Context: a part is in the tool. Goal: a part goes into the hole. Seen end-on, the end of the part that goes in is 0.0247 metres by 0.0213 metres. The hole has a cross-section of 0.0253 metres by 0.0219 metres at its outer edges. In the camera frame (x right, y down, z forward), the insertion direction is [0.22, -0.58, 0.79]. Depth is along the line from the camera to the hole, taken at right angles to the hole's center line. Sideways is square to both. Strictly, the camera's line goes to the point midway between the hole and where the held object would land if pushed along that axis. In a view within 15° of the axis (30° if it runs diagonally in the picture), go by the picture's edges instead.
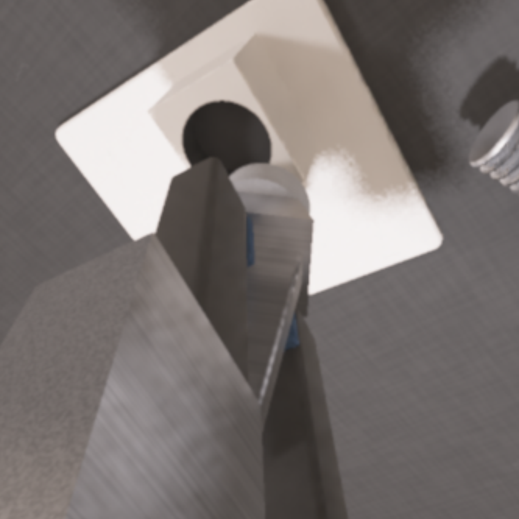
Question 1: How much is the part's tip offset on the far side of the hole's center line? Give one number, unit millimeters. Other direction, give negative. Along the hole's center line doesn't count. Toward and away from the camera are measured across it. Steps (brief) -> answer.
Tip at x=270, y=194, hole at x=226, y=146
Gap along the axis ≈ 0.5 mm
Pushed straight in, it lands at x=270, y=193
Its miss has a component of 19.4 px to the far side
Scale that way ≈ 3.76 px/mm
Offset = 19.4 / 3.76 = 5.2 mm
So: 5.2
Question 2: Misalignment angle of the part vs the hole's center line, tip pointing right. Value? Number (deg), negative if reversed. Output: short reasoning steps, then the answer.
Tip at x=270, y=194
10 mm back along its center line: x=261, y=214
If it were straight, that would be at x=261, y=214
The difference has a component of 0.6 px right
At about 4.4 px/mm, that's 0.6 / 4.4 = 0.1 mm
Its tail end leans asin(0.1 / 10) = 1° that way, so its tip points left
So: -1
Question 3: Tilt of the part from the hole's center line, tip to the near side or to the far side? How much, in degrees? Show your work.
Tip at x=270, y=194
10 mm back along its center line: x=261, y=214
If it were straight, that would be at x=261, y=214
The difference has a component of 0.4 px to the far side
At about 3.78 px/mm, that's 0.4 / 3.78 = 0.1 mm
Its tail end leans asin(0.1 / 10) = 1° that way, so its tip points to the near side
So: Near side, 1 degree
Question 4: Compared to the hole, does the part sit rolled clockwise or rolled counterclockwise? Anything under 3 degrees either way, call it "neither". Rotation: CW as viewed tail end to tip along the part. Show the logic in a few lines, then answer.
Across its tip, its midline runs from x=238, y=190 to x=302, y=197
Matched to the hole, that would run from x=244, y=206 to x=297, y=181
So it's rolled about 33° clockwise
So: Clockwise
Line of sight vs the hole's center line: 28 degrees
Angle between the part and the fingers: 15 degrees
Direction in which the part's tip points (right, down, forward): [0.22, -0.59, 0.78]
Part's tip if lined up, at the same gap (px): x=225, y=147
